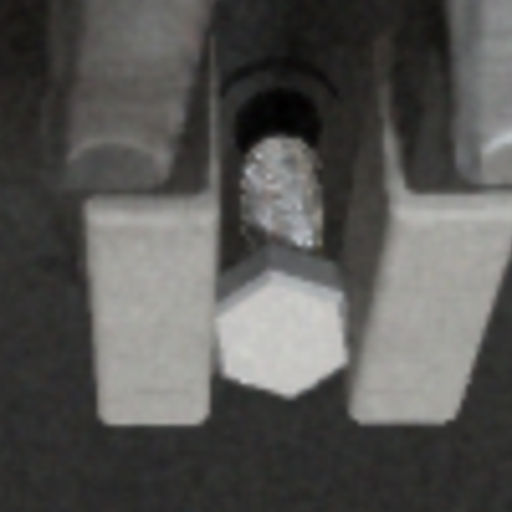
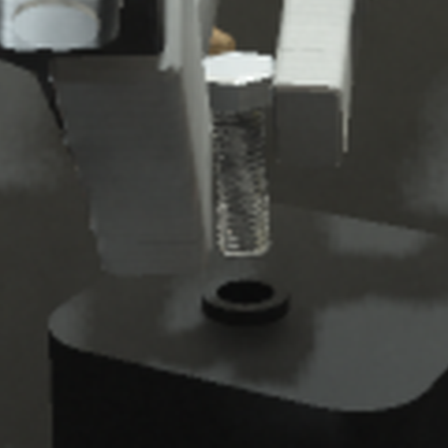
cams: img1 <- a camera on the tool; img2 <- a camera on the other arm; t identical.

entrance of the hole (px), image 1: [277, 128]
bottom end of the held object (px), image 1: [281, 168]
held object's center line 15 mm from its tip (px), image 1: [281, 278]
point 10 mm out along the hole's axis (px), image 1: [285, 194]
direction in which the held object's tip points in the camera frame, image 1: [0.05, -0.63, 0.78]
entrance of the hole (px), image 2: [245, 292]
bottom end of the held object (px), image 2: [245, 248]
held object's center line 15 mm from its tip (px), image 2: [238, 127]
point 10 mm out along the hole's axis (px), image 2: [245, 214]
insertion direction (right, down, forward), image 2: [-0.03, 0.91, 0.42]
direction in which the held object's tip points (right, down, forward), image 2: [0.03, 0.91, 0.42]
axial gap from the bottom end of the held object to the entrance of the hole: 5.8 mm
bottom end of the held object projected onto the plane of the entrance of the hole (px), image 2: [244, 293]
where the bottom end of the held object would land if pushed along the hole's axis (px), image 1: [276, 131]
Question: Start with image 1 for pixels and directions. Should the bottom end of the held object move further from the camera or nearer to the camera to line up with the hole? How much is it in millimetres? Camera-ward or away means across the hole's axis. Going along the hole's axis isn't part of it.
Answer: 0.3 mm nearer
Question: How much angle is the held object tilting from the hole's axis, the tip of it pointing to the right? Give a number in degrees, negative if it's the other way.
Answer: 3
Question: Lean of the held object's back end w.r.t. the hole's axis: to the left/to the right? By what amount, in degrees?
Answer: 3° left
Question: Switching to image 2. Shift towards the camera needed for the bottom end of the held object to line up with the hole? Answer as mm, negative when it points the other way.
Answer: -0.3
